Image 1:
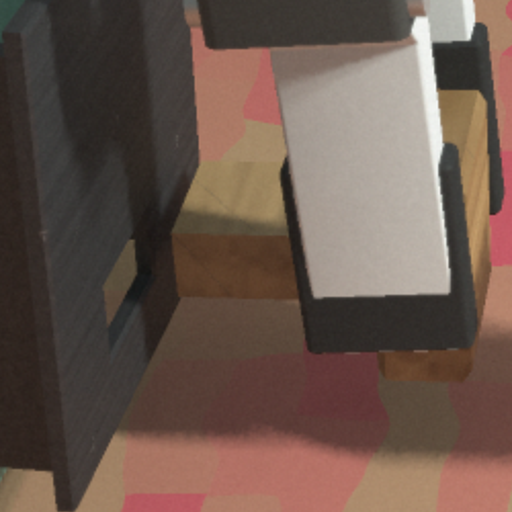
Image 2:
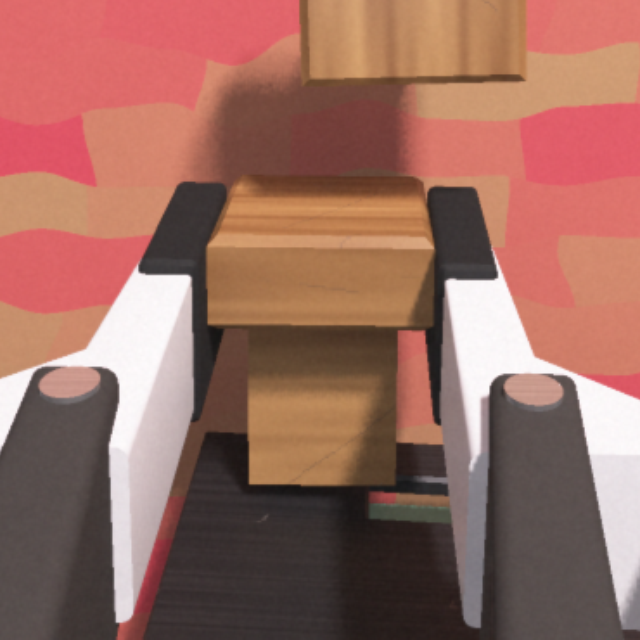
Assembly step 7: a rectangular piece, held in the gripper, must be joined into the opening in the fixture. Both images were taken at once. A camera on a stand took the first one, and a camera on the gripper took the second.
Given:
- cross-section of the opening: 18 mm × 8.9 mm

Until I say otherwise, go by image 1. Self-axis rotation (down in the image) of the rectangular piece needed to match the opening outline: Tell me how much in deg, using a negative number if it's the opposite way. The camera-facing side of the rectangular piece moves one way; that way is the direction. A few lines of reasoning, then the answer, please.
Across its tip, its midline runs from (186, 195) to (193, 258)
Matched to the opening, that would run from (186, 195) to (193, 258)
So it's rolled about 0°
=> 0

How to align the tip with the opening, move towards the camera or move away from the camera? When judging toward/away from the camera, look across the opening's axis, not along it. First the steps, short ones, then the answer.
Image 1: tip at (190, 227), opening at (131, 281)
Image 2: tip at (323, 465), opening at (443, 499)
Let g be the gap along the axis, d the offset away from image 1's camera, and s the offset downward in image 1
s ≈ -6.4 mm
In image 1 it looks 6.1 mm out along the axis: 0.96 g + 0.26 d = 6.1
In image 2 it looks -14.8 mm across the axis (right is positive): -0.91 d + 0.41 s = -14.8
Solving: g = 2.7 mm, d = 13.4 mm
=> towards

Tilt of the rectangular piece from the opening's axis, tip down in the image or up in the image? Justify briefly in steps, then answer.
Tip at (190, 227)
30 mm back along its center line: (452, 234)
If it were straight, that would be at (450, 247)
The difference has a component of 13.2 px up in the image
At about 8.89 px/mm, that's 13.2 / 8.89 = 1.5 mm
Its rear end leans asin(1.5 / 30) = 3° that way, so its tip points down in the image
=> down

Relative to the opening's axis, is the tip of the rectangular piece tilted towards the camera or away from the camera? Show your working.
Tip at (190, 227)
30 mm back along its center line: (452, 234)
If it were straight, that would be at (450, 247)
The difference has a component of 1.1 px away from the camera
At about 1.26 px/mm, that's 1.1 / 1.26 = 0.9 mm
Its rear end leans asin(0.9 / 30) = 2° that way, so its tip points towards the camera
=> towards
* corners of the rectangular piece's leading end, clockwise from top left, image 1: (201, 160), (207, 222), (178, 296), (171, 233)
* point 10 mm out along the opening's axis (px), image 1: (221, 288)
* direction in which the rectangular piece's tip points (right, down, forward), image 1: [-1.00, -0.03, 0.08]
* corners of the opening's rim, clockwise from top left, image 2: (369, 475), (512, 483), (522, 525), (369, 516)
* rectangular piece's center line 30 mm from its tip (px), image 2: (325, 228)
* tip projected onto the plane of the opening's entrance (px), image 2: (322, 486)
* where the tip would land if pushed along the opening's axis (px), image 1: (166, 225)

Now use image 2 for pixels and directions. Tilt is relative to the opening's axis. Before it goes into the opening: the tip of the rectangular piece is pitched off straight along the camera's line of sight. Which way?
Away from the lens

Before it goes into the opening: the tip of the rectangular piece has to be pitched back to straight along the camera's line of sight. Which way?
Toward the lens
